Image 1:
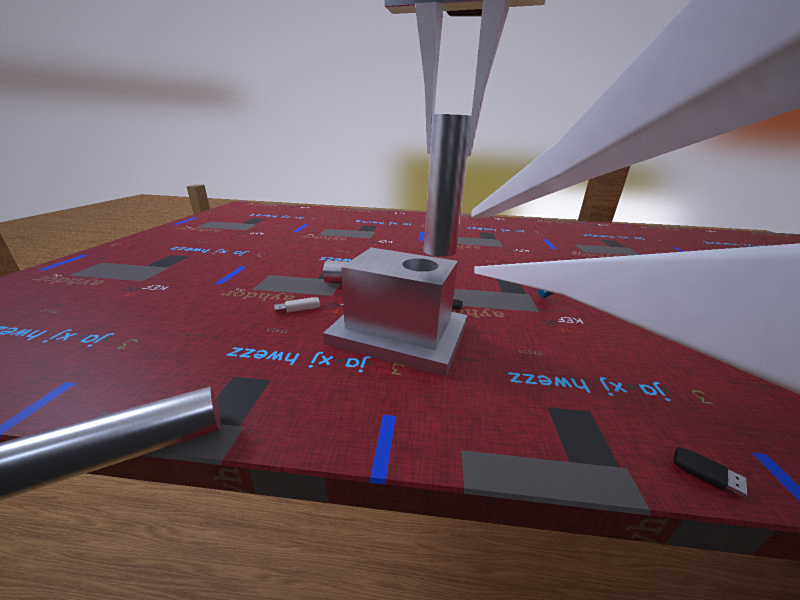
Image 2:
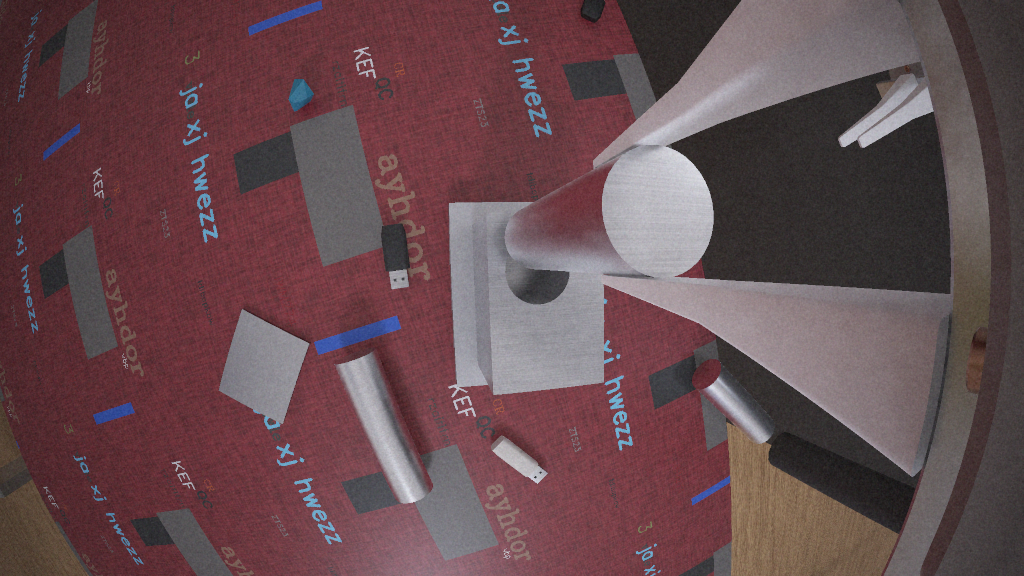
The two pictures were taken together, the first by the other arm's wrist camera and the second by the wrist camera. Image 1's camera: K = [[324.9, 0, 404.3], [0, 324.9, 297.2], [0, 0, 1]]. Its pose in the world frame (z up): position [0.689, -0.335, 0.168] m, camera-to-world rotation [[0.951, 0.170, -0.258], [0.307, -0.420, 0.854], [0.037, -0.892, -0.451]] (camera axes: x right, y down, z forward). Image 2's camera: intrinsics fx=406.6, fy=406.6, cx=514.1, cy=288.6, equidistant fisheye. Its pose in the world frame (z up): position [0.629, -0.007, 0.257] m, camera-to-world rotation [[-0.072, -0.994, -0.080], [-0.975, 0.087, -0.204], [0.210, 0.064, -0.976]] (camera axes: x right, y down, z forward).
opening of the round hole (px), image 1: (420, 264)
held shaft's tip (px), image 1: (439, 251)
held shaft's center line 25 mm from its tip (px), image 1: (442, 223)
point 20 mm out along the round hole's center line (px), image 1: (421, 243)
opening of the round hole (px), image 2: (538, 271)
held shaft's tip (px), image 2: (536, 237)
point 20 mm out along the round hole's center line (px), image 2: (549, 272)
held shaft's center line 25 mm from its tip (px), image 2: (552, 233)
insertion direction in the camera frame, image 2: [-0.21, -0.06, 0.98]
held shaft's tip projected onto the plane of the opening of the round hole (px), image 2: (528, 239)
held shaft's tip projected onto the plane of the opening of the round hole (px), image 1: (438, 265)
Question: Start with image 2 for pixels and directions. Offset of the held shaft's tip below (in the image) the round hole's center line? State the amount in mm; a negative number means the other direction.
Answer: -16
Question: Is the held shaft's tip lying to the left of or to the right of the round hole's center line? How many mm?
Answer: left, 5 mm
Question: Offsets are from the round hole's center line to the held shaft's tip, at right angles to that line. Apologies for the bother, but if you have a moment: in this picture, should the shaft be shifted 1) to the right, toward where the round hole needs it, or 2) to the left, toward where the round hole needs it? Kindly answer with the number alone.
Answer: 1
